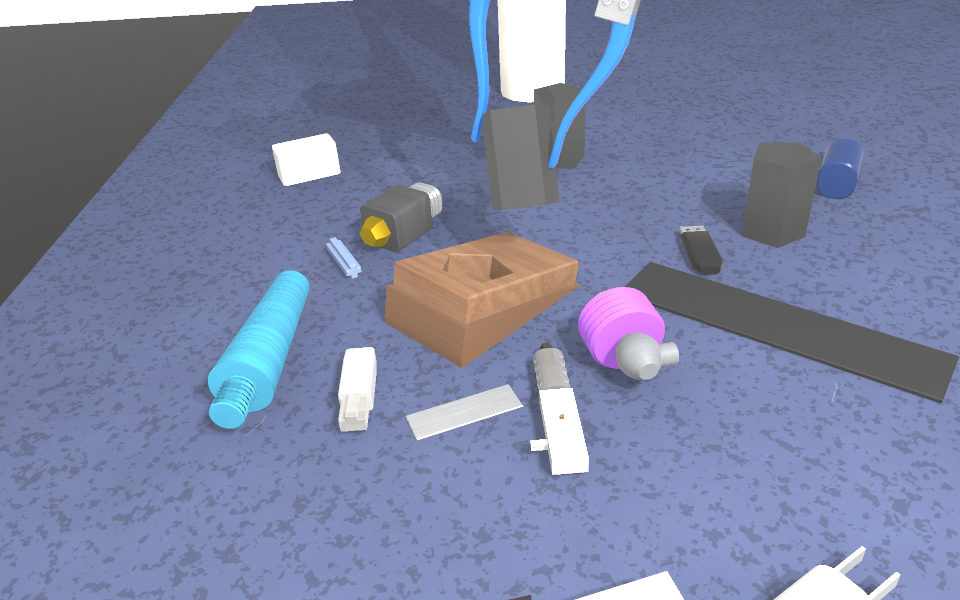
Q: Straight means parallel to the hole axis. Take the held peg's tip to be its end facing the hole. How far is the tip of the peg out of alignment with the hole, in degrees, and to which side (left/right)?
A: 14 degrees, right
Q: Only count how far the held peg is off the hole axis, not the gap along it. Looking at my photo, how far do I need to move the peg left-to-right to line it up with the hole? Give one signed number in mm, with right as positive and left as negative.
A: -21.4 mm
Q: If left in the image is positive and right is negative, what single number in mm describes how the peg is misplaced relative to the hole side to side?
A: -21.4 mm
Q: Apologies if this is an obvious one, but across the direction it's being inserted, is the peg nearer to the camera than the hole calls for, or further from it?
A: further
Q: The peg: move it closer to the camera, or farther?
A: Closer
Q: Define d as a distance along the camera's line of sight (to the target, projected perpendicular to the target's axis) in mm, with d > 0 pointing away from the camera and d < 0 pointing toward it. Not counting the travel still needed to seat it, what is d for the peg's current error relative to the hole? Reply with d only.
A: 26.8
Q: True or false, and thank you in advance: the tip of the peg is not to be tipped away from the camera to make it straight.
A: False
